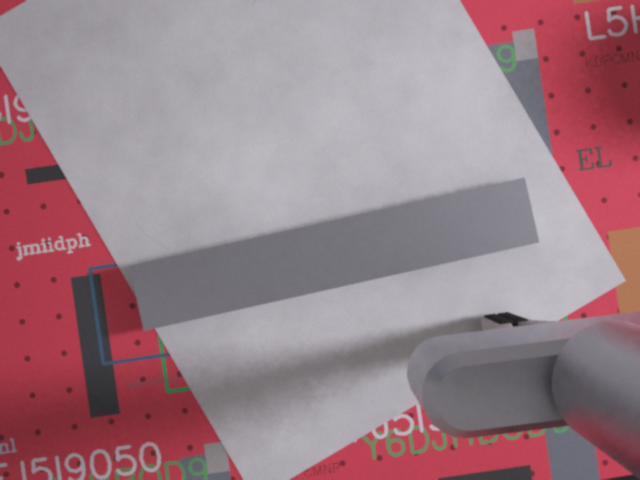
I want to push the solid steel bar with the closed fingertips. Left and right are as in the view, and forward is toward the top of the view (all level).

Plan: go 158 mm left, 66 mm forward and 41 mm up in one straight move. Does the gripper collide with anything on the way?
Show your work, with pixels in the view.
Path of the gripper's tip: (498, 327) to (247, 224)
Height above the table: 5 mm to 46 mm
Nothing is in the way.
Answer: No
